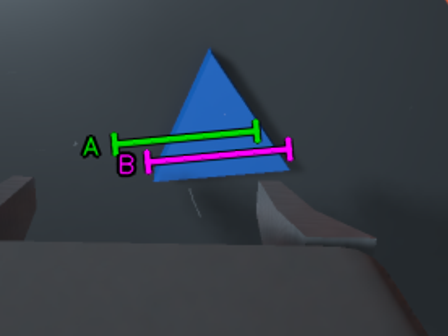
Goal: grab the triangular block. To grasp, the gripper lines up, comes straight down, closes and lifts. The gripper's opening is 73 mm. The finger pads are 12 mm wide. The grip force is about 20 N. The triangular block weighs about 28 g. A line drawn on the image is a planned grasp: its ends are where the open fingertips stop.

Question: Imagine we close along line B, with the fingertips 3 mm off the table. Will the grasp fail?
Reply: No
